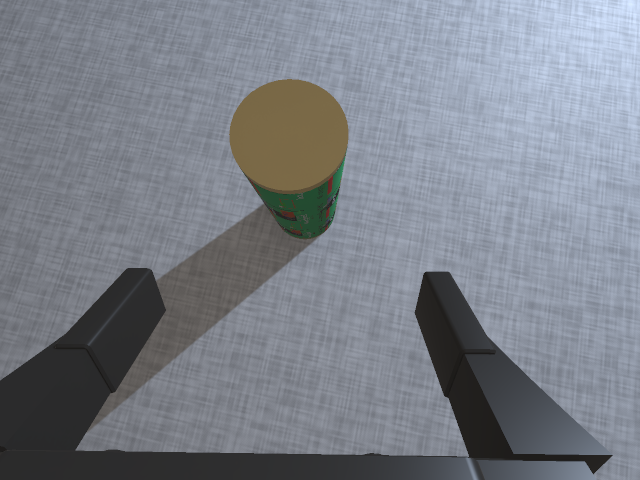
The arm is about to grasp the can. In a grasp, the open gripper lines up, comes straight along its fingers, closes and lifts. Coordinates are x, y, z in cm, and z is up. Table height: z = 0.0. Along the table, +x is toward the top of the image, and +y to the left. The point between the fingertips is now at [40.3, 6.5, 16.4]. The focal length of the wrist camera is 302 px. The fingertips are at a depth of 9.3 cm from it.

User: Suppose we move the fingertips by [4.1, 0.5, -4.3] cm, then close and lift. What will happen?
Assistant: It slips out as the fingers close.
